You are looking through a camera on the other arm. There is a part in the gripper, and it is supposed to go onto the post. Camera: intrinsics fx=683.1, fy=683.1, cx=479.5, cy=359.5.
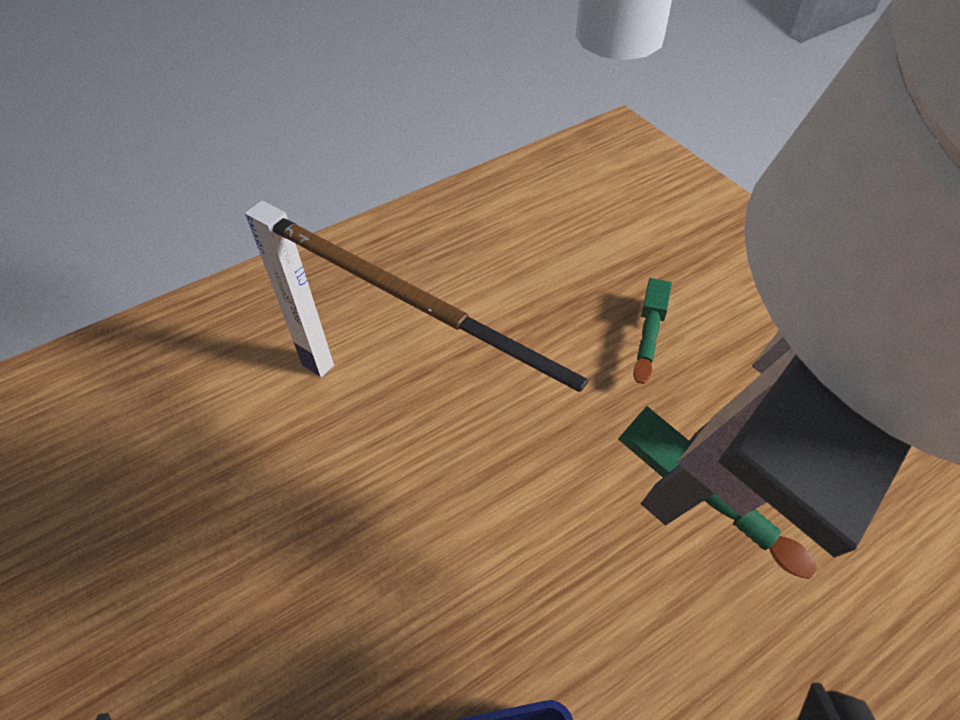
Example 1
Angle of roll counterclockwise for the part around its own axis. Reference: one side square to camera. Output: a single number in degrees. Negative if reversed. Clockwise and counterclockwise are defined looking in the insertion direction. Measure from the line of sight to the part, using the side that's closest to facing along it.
-16

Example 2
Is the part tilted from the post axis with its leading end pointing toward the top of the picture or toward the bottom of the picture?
Up

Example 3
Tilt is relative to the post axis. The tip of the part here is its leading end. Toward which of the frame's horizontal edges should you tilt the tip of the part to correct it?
Toward the bottom edge

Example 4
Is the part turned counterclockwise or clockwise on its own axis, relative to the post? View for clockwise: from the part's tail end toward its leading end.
Counterclockwise

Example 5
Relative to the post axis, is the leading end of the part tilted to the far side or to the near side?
Near side

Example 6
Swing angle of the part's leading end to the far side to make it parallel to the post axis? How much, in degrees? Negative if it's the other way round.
9

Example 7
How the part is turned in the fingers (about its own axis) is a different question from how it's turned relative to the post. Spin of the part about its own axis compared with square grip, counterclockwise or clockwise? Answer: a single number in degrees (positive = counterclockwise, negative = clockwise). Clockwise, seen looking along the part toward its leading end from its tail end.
16
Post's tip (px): (584, 386)
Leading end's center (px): (631, 422)
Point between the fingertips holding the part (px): (678, 479)
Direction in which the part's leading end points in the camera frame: [-0.74, -0.64, 0.21]
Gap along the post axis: 19 mm
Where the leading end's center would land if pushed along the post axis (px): (578, 394)
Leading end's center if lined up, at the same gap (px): (637, 414)
